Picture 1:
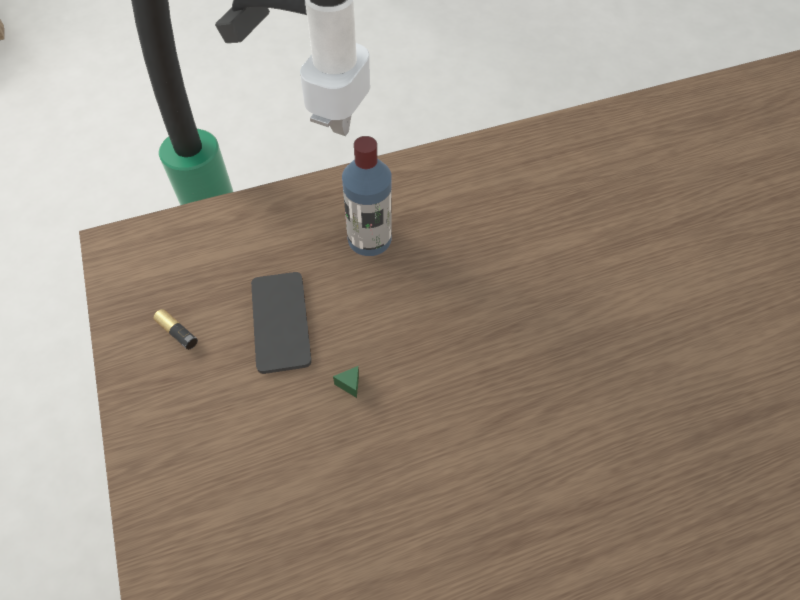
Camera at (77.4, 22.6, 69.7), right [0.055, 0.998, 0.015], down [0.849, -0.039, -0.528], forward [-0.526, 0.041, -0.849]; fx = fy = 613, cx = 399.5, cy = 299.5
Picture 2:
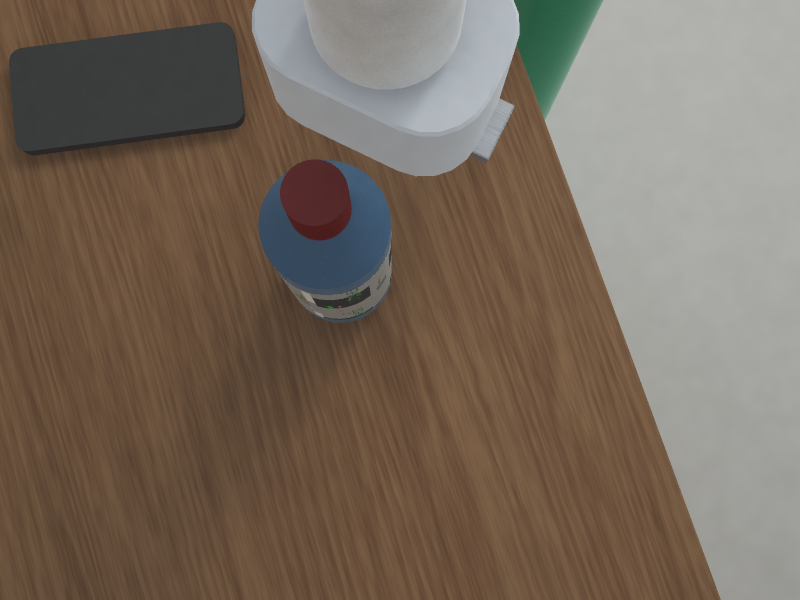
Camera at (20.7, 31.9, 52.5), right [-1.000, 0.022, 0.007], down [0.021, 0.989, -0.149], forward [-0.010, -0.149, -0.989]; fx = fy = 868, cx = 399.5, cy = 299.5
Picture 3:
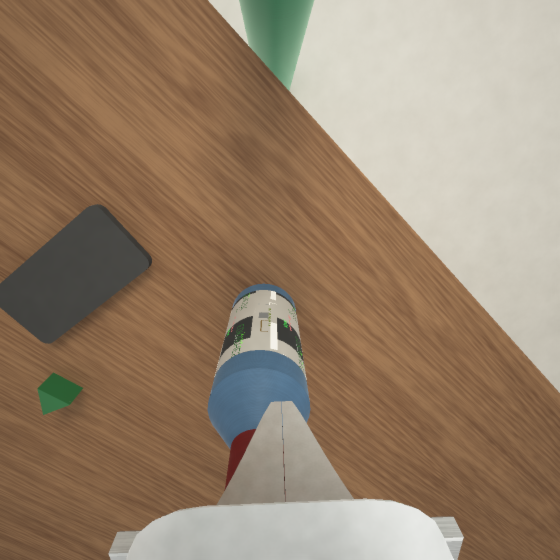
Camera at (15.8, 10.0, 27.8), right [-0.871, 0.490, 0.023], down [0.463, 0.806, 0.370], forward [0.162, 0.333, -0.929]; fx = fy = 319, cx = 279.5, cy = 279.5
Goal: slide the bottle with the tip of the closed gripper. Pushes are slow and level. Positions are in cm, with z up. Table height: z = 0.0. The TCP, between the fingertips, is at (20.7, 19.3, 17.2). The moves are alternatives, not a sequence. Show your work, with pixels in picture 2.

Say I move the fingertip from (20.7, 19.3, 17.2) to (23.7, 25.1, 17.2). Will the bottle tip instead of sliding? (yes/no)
Center of mass: (332, 247)
Path: (387, 130) to (318, 264)
The push is 17.2 cm up, and the edge of the base is 3.1 cm past the center of mass.
Tipping takes table friction over about 0.2, and most tables have more.
Answer: yes

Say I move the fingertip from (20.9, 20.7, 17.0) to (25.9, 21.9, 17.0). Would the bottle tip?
Center of mass: (332, 247)
Path: (382, 163) to (264, 192)
The push is 17.0 cm up, and the edge of the base is 3.1 cm past the center of mass.
Tipping takes table friction over about 0.2, and most tables have more.
Answer: Yes
